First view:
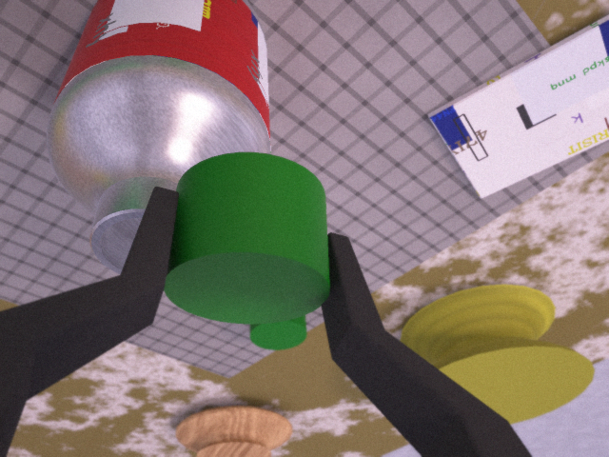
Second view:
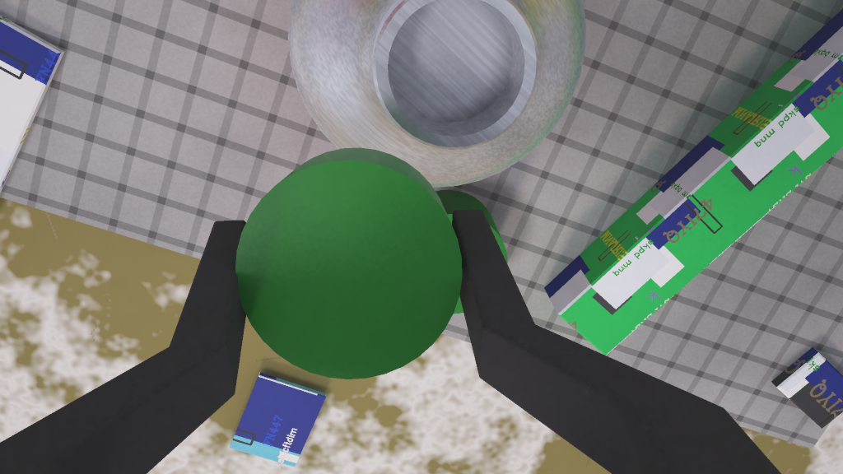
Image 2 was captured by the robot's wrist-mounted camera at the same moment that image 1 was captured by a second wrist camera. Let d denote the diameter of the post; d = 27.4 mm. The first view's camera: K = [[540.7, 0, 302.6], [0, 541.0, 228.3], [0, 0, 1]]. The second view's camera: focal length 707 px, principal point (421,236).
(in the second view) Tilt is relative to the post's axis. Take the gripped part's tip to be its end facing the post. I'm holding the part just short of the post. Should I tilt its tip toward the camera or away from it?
Toward the camera.
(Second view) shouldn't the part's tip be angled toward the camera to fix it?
yes
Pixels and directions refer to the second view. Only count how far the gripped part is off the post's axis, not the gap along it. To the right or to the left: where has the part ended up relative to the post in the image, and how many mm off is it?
To the left, 20.9 mm
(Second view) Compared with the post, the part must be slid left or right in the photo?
Right
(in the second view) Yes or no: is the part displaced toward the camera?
No
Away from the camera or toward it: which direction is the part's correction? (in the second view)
Toward the camera.
